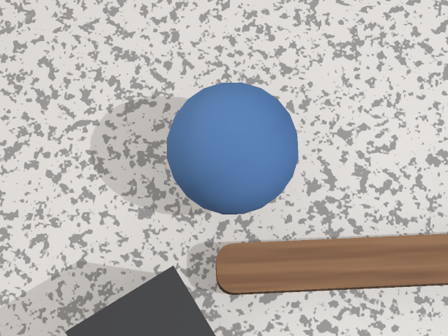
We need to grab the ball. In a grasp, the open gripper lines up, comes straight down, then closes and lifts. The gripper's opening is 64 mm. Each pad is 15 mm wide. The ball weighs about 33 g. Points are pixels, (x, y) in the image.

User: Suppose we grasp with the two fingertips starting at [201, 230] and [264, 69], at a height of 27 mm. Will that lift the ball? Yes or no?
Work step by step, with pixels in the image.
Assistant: Way in: clear.
The fingers overlap it by 20 mm from their tips.
Width at the pads: 45 mm
Once gripped, the pads press on it about 10° from head-on.
Weight: about 33 g
Center of mass: [232, 148], 1 mm horizontally from the middle of where it's gripped
The pads can hold that.
Answer: Yes
